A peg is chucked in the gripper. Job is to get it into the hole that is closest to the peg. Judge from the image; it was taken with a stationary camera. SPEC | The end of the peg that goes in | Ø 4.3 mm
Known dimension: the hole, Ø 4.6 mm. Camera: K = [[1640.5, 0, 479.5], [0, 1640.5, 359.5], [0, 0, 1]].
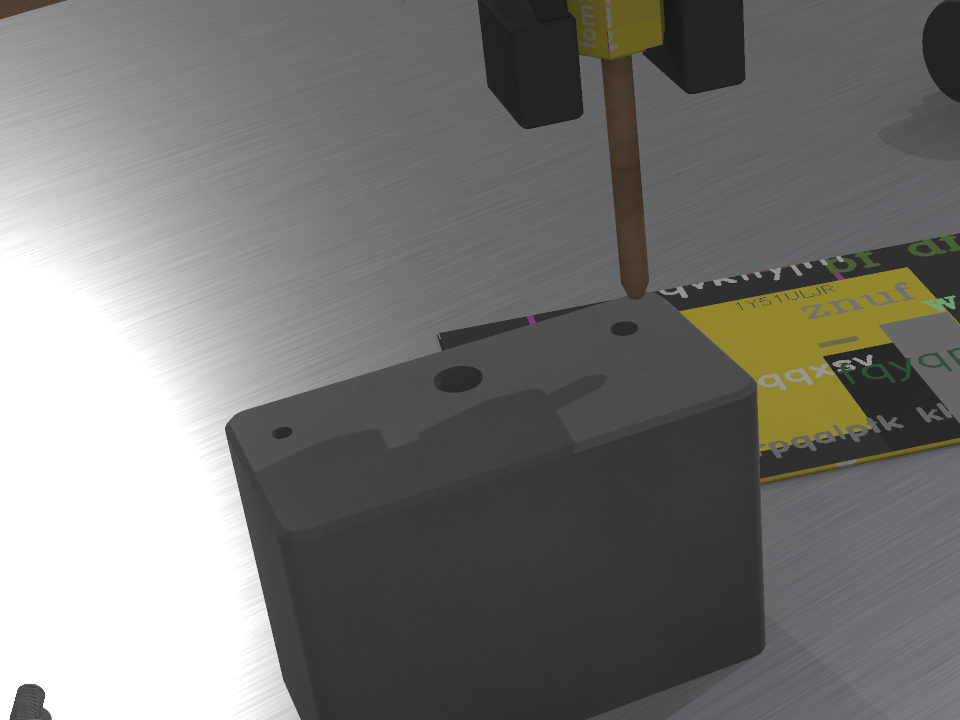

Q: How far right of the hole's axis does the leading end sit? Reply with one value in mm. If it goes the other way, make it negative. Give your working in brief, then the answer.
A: Leading end at (636, 296), hole at (624, 328)
Gap along the axis ≈ 11.0 mm
Pushed straight in, it lands at (640, 357)
Its miss has a component of 14.4 px right
Scale that way ≈ 6.33 px/mm
Offset = 14.4 / 6.33 = 2.3 mm
=> +2.3
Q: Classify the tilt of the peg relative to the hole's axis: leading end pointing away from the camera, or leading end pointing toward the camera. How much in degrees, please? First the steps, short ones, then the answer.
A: If it were straight, the peg would be seen about 61° from end-on
It's seen about 61° from end-on
Its tail end leans 61 - 61 = 0°
=> 0°
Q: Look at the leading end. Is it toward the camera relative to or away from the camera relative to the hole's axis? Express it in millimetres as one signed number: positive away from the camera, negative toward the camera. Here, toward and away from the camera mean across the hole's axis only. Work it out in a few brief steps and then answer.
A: Leading end at (636, 296), hole at (624, 328)
Gap along the axis ≈ 11.0 mm
Pushed straight in, it lands at (640, 357)
Its miss has a component of 30.1 px toward the camera
Scale that way ≈ 3.21 px/mm
Offset = 30.1 / 3.21 = 9.4 mm
=> -9.4
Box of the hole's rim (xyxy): [609, 321, 638, 335]
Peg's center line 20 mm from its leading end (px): (626, 177)
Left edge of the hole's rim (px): (609, 329)
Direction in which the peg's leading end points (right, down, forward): [0.12, 0.85, 0.51]
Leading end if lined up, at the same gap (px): (619, 268)
